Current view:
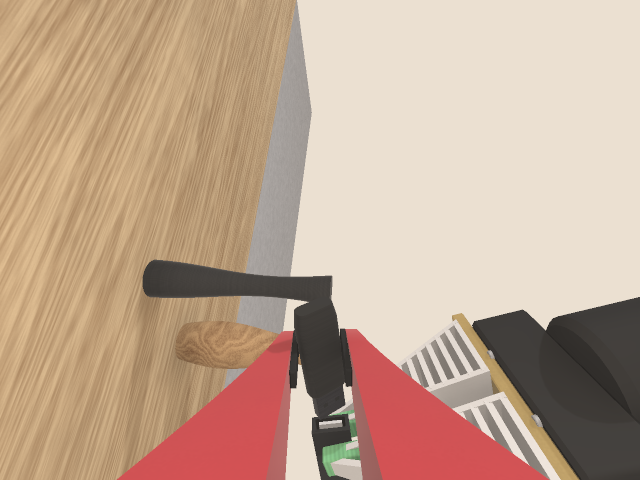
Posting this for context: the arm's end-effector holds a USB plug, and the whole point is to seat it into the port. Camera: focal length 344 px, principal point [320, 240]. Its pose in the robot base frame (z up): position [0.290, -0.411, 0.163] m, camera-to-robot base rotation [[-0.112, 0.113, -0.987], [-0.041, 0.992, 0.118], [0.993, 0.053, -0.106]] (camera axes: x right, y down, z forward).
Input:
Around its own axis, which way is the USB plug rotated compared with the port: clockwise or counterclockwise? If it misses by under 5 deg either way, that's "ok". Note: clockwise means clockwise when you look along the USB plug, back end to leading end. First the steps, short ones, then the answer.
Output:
Across its leading end, its midline runs from [317, 416] to [342, 401]
Matched to the port, that would run from [315, 410] to [345, 407]
So it's rolled about 30° counterclockwise
Final answer: Counterclockwise
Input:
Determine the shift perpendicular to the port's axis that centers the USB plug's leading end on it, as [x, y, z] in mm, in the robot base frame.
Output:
[-1.3, -0.2, -1.4]
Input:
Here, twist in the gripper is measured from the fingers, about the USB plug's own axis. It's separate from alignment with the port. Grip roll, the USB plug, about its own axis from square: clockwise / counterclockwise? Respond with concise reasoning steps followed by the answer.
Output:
Across its leading end, its midline runs from [317, 416] to [342, 401]
Square in the fingers, that would run from [315, 410] to [345, 407]
So it's rolled about 29° counterclockwise
Final answer: Counterclockwise
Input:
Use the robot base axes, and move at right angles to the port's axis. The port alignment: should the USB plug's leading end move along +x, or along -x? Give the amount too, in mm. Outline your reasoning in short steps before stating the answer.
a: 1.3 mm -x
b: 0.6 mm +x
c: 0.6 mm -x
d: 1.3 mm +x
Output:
Move right ≈ -1.0 mm, along [-0.18, -0.20, 0.96]
Move to the far side ≈ 1.6 mm, along [-0.95, -0.23, -0.23]
x: -1.0 × -0.18 + 1.6 × -0.95 = -1.3 mm
Final answer: a
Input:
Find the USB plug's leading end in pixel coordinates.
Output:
[330, 409]
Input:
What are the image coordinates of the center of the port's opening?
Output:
[330, 422]
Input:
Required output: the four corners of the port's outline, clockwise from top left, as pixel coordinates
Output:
[315, 419], [344, 416], [345, 426], [315, 429]
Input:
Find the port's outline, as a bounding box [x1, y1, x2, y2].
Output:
[315, 416, 345, 429]
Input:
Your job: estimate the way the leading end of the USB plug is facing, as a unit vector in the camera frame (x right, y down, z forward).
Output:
[0.14, 0.92, 0.36]
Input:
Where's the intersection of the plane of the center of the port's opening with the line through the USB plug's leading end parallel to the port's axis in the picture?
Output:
[333, 425]
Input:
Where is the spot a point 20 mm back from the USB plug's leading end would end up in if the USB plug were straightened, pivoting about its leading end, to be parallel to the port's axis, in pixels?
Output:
[323, 369]
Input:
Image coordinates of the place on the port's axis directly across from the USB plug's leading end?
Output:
[327, 406]
